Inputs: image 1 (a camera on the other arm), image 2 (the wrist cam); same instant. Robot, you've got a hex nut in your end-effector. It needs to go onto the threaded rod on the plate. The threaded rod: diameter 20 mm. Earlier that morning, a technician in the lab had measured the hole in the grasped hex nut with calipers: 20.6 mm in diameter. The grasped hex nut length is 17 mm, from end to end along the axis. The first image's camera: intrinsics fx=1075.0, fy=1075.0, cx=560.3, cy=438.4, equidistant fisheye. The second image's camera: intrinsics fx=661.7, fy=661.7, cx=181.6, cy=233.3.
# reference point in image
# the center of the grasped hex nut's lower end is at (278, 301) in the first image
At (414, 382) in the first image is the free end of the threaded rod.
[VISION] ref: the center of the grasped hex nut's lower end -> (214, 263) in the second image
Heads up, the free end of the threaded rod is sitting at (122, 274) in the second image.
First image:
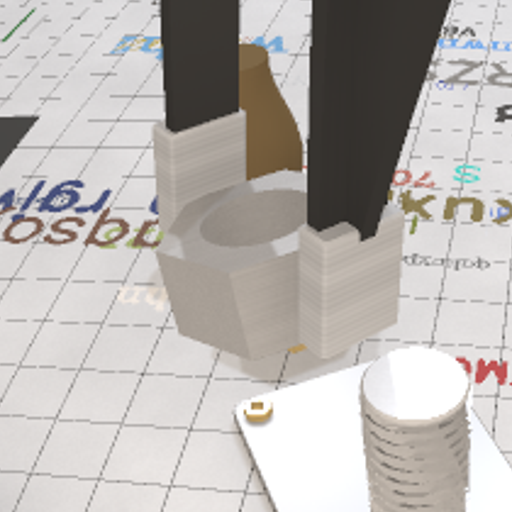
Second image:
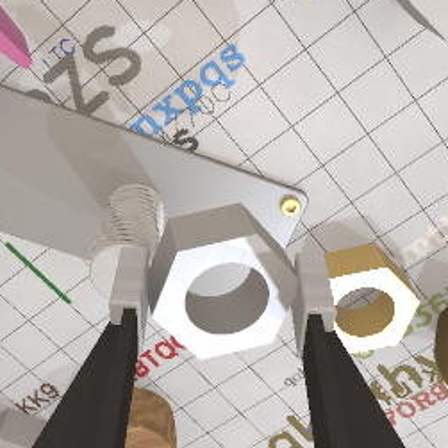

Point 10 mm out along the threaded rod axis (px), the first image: (413, 338)
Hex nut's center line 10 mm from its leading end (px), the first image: (267, 252)
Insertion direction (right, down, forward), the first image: [-0.07, 0.69, 0.72]
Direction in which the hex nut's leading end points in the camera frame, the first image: [0.06, 0.77, 0.63]
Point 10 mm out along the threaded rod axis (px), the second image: (118, 294)
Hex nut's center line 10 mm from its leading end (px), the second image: (221, 284)
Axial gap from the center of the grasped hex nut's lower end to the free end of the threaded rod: 9 mm
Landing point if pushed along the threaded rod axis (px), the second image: (213, 246)
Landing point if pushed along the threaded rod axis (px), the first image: (283, 339)
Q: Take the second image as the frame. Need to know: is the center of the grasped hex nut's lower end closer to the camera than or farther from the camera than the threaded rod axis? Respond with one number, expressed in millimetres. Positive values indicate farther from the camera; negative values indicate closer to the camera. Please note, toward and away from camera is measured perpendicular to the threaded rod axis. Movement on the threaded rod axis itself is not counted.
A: -12
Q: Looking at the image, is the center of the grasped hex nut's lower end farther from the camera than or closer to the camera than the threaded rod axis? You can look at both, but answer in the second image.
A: Closer
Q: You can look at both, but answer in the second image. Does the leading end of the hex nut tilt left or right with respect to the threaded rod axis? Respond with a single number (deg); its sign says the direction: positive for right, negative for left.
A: -10
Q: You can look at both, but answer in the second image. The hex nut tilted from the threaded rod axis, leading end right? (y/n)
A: No
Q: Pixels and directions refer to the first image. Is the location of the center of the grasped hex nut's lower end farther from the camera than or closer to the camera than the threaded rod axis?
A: Farther
